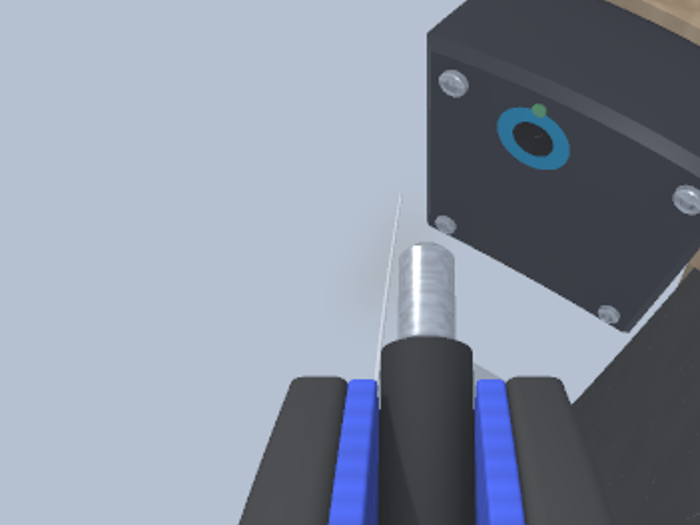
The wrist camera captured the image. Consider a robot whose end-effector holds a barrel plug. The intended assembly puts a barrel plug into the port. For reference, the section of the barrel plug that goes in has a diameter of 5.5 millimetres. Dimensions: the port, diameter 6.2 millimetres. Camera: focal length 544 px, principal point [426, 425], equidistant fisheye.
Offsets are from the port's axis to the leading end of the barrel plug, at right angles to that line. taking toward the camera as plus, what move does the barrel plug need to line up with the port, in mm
-8 mm

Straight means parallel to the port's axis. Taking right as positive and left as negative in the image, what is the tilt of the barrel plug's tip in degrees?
-30°

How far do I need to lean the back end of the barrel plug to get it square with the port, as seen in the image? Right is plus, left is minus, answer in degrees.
-30°
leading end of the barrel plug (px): [426, 252]
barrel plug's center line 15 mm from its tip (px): [426, 395]
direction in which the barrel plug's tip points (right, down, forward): [0.00, -0.97, 0.23]
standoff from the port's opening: 28 mm
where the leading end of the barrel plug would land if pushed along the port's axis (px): [545, 99]
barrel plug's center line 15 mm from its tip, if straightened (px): [341, 371]
